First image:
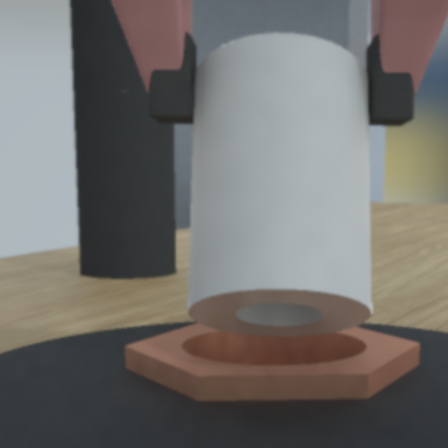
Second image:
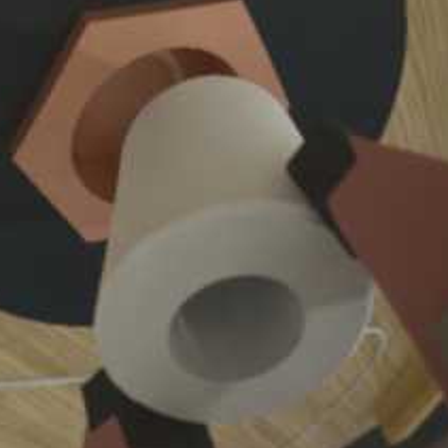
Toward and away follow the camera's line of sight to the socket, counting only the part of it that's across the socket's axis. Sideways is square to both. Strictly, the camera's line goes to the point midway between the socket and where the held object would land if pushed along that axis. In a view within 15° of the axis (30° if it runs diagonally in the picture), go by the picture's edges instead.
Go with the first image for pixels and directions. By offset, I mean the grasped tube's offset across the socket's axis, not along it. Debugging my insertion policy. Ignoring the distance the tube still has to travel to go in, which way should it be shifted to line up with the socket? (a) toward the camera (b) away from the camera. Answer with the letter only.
b

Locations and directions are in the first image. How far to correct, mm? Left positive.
1.1 mm

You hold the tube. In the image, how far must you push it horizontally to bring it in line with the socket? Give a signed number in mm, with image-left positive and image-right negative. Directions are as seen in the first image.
+1.1 mm

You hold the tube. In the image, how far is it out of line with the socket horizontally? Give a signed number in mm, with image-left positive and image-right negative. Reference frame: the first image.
-1.1 mm

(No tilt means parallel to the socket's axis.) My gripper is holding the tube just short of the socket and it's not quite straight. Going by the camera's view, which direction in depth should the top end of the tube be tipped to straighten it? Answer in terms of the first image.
Toward the camera

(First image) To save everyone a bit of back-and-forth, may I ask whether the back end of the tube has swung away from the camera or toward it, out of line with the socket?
Away

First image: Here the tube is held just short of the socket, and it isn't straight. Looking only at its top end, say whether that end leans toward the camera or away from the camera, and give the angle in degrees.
Away from the camera, 25.1°
